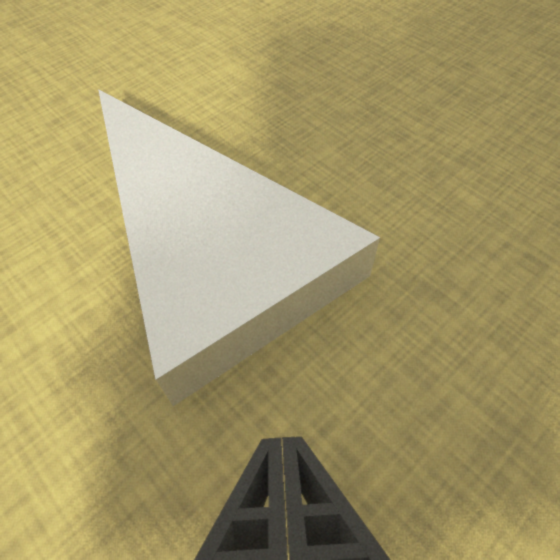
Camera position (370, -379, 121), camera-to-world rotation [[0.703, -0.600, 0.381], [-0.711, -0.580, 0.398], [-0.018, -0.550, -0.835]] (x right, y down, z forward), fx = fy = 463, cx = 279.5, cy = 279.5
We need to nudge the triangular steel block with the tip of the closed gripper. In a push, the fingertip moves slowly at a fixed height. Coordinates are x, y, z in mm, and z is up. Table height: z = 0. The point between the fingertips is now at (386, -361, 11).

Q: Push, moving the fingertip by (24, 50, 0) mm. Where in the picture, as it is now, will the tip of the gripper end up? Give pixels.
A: (219, 267)

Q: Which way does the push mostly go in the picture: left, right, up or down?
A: up

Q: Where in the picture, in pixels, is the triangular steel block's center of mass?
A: (208, 234)

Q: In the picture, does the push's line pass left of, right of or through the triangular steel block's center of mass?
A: Through it

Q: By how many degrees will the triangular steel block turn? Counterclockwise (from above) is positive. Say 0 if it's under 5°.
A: 0
